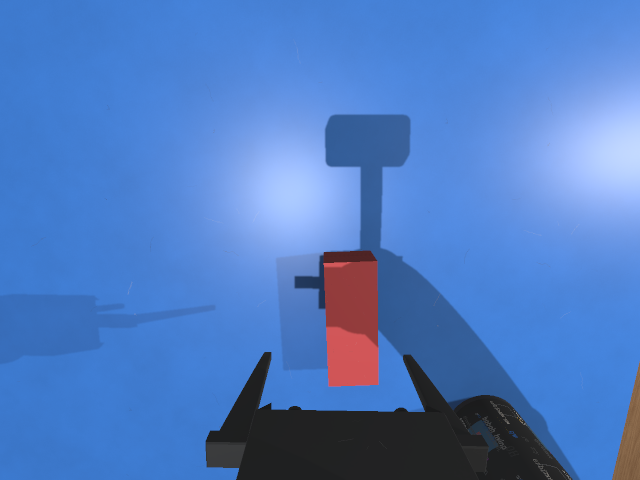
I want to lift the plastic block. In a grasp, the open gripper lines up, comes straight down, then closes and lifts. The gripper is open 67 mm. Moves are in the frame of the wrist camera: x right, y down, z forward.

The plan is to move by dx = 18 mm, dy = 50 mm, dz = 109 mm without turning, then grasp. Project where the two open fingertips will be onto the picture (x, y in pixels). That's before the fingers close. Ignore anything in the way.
(311, 370) and (392, 372)

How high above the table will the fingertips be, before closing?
18 mm

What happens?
It's held firmly, and lifts cleanly.

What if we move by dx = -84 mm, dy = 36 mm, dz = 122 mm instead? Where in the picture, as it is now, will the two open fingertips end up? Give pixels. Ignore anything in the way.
(194, 349) and (271, 350)

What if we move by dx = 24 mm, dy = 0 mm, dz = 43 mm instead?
(319, 332) and (425, 334)

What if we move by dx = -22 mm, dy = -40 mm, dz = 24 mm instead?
(240, 272) and (355, 274)

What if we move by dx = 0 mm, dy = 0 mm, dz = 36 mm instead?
(279, 335) and (388, 337)
